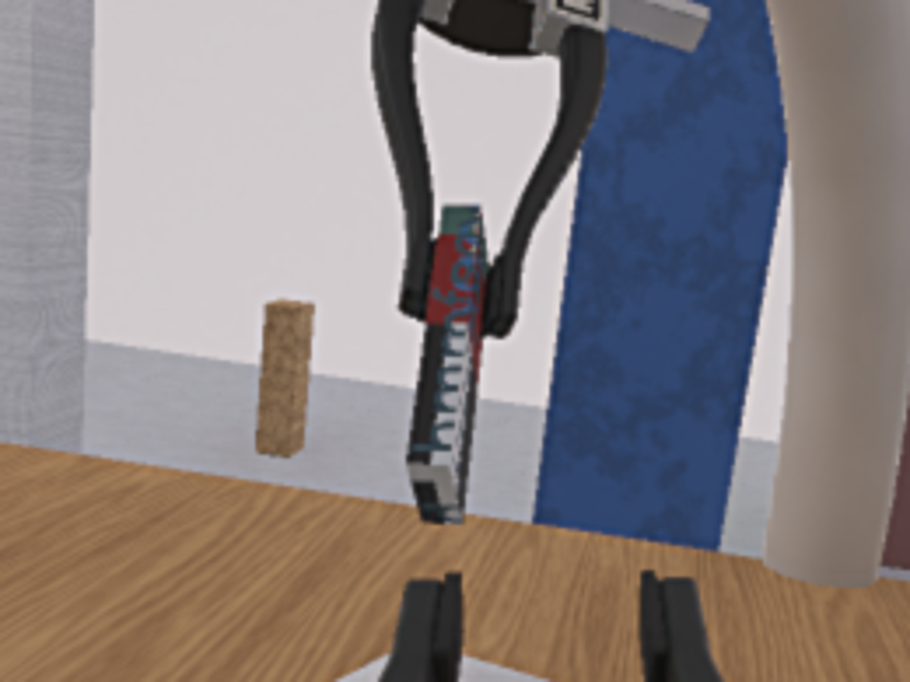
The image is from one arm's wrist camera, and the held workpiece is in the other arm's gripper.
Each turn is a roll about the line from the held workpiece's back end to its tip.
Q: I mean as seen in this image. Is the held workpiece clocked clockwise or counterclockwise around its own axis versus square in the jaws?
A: counterclockwise
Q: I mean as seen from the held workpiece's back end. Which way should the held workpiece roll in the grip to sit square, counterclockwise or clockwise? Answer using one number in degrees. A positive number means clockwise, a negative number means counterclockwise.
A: -21.1
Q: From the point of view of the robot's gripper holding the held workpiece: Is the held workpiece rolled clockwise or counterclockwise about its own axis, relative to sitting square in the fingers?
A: clockwise
